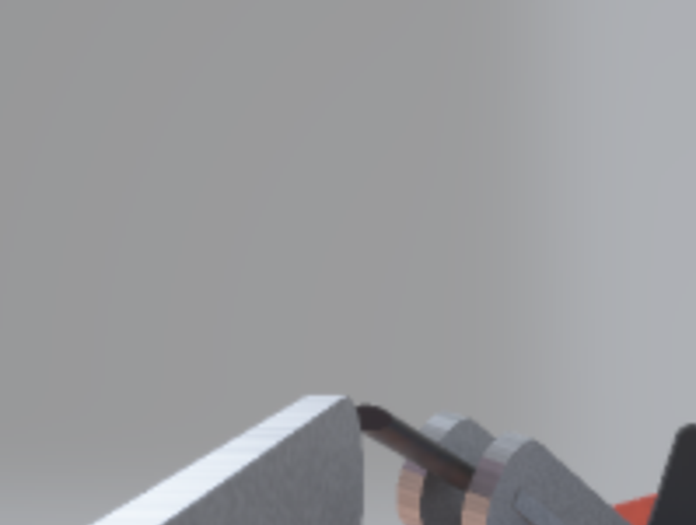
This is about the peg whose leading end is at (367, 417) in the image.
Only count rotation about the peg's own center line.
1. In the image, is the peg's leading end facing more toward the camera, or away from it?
Toward

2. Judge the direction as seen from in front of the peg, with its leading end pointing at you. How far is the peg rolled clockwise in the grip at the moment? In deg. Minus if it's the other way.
-10

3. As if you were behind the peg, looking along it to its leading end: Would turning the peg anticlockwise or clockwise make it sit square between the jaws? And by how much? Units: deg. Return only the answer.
10° anticlockwise
